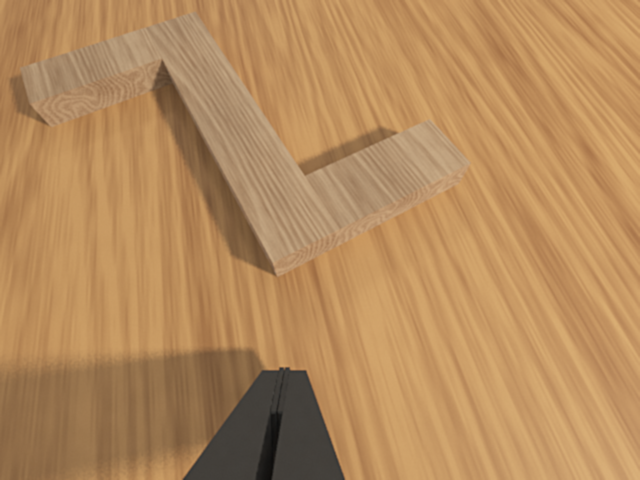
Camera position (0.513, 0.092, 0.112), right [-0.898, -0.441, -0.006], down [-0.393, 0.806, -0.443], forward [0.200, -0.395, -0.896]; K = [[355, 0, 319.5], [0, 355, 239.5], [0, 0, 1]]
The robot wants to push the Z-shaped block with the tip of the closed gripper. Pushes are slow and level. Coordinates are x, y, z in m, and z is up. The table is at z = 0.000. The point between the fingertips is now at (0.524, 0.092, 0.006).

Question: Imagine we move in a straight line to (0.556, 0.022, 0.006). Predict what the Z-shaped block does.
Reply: It slides, and turns counterclockwise by about 10° (seen from above).

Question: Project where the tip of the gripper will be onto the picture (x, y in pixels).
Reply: (299, 170)
